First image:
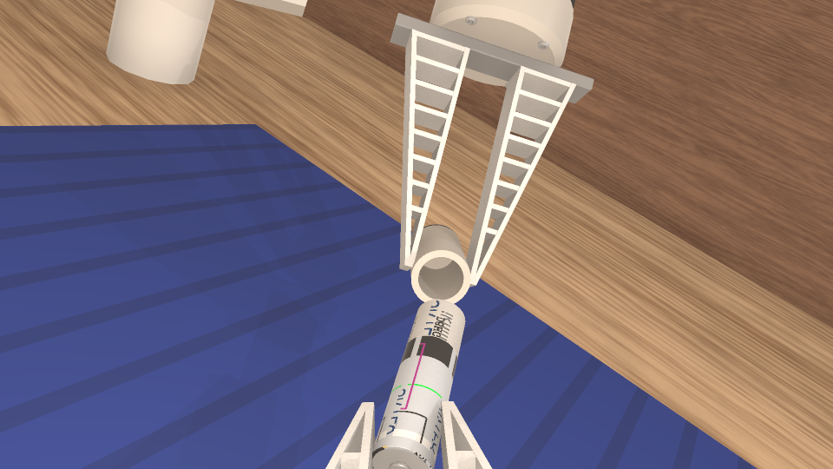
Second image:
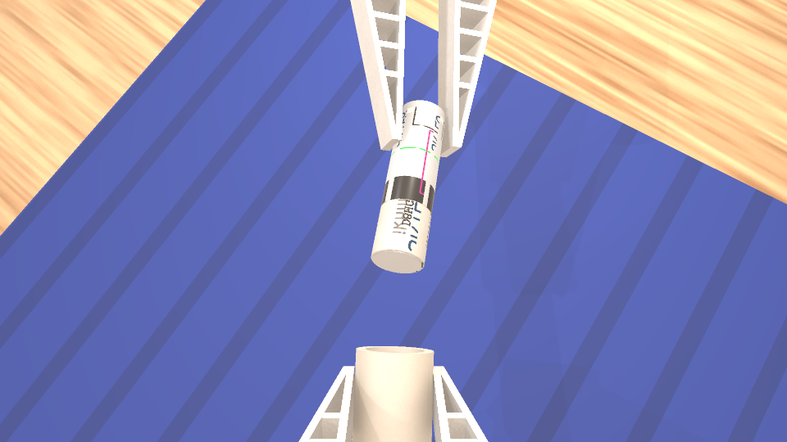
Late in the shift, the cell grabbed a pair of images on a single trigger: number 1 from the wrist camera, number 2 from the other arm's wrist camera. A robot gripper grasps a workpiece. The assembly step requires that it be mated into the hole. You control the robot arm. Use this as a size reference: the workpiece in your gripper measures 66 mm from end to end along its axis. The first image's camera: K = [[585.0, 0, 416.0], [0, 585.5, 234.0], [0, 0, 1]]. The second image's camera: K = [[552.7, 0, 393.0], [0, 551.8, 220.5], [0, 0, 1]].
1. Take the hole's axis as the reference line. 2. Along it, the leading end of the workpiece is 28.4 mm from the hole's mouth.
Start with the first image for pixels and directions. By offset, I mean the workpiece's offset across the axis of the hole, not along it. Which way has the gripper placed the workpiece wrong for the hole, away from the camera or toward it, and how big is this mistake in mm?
Away from the camera, 5 mm.

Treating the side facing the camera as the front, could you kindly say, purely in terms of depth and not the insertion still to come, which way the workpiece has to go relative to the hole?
Toward the front

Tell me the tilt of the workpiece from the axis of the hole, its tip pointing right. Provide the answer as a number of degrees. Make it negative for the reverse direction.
16

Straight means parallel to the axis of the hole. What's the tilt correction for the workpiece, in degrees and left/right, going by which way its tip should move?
16° left

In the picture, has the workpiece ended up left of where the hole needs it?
Yes

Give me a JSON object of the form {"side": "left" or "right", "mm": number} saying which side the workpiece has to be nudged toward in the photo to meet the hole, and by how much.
{"side": "right", "mm": 2}

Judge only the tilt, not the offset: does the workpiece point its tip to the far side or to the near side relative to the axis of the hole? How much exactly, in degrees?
16° to the near side

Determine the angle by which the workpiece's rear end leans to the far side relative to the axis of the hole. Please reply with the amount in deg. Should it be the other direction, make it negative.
16
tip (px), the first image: [441, 317]
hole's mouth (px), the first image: [440, 278]
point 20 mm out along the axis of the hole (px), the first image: [444, 295]
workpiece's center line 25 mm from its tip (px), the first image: [428, 366]
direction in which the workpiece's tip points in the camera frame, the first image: [0.21, -0.54, 0.82]
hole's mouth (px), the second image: [395, 349]
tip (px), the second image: [397, 262]
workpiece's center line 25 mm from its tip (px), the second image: [408, 200]
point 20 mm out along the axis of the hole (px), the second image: [397, 287]
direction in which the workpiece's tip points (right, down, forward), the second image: [-0.16, 0.86, -0.48]
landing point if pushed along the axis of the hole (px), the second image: [394, 348]
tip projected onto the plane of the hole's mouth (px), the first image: [437, 291]

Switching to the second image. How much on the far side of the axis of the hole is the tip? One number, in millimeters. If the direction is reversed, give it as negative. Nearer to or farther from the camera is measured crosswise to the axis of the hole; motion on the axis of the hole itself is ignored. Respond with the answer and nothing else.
6

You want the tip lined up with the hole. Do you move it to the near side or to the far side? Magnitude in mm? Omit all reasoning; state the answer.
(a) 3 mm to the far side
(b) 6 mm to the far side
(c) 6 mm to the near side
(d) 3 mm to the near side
c

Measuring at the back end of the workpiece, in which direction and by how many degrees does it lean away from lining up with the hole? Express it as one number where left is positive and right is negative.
-7°

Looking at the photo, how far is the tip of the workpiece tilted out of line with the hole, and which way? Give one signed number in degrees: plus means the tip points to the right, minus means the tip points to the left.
-7°
